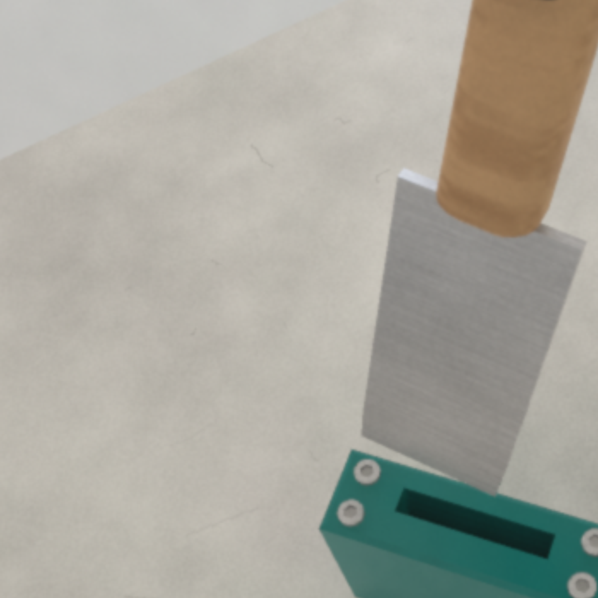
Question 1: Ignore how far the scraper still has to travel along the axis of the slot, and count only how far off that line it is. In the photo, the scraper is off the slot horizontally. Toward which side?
The left side
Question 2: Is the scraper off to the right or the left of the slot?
It's off to the left.
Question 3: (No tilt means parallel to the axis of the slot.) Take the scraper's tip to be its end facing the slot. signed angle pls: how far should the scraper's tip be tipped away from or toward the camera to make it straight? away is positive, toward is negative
+11°
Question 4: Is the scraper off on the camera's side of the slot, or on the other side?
the other side
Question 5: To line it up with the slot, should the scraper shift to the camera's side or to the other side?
the camera's side
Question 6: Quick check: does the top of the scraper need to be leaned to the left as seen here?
Yes.
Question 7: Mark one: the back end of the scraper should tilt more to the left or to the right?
left
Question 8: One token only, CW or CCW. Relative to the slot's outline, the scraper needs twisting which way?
CCW
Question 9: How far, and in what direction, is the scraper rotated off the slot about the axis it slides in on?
5 degrees clockwise
